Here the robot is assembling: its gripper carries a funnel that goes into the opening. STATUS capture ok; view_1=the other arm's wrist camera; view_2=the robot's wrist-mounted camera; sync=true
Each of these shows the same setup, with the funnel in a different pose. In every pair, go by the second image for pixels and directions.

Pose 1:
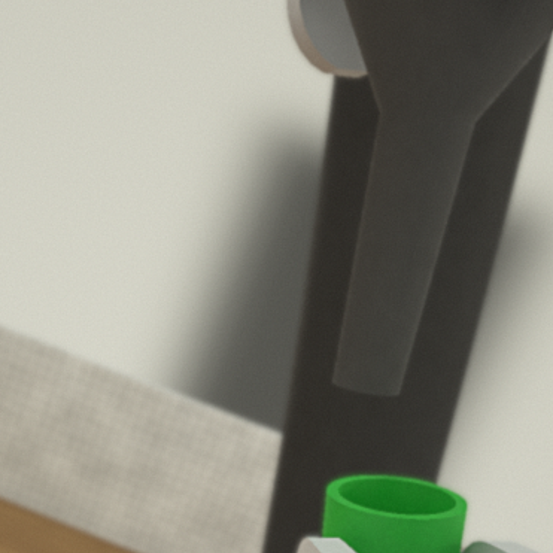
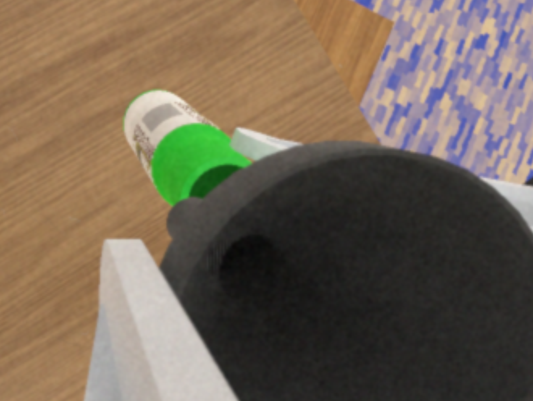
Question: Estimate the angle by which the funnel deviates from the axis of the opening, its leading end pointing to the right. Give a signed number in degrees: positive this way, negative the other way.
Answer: -4
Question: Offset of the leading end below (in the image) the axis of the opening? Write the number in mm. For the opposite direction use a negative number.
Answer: 0
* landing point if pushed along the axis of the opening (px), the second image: (179, 203)
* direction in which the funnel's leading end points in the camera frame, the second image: [-0.09, -0.13, 0.99]

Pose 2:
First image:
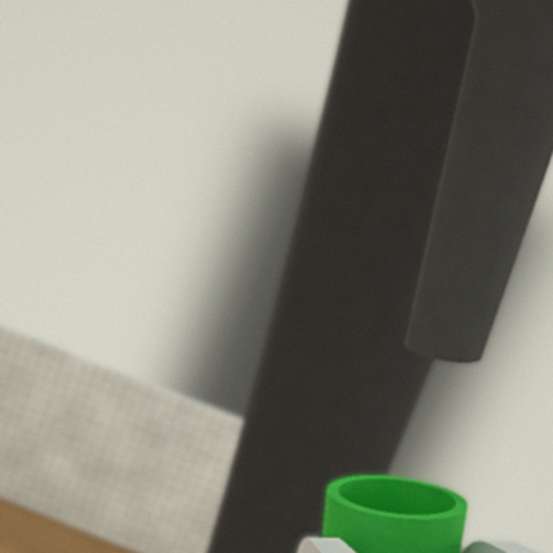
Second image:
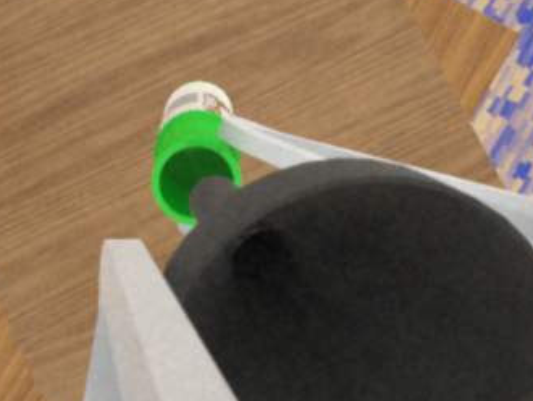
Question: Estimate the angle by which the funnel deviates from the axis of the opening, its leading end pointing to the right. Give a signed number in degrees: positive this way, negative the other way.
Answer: -11
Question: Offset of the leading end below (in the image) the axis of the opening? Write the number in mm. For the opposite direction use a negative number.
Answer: -2
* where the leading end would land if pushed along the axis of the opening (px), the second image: (213, 176)
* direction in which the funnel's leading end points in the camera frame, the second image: [-0.03, -0.22, 0.97]
